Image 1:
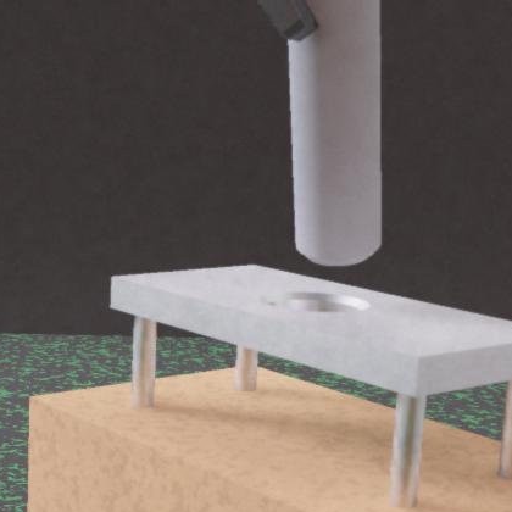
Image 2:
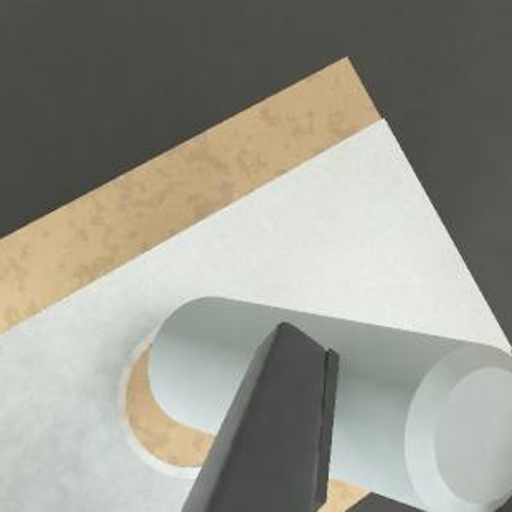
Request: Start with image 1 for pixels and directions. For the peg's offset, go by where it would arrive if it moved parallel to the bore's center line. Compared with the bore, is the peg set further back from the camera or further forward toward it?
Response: Further back

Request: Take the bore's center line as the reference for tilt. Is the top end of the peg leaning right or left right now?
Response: Left

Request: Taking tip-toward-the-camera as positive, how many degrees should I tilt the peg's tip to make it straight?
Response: 16 degrees

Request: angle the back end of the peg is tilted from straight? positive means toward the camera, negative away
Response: +16°

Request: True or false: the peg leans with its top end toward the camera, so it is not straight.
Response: True

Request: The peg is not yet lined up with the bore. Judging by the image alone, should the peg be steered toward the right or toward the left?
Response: Toward the left

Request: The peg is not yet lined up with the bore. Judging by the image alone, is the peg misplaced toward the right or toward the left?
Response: Toward the right

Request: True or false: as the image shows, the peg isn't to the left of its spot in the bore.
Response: True
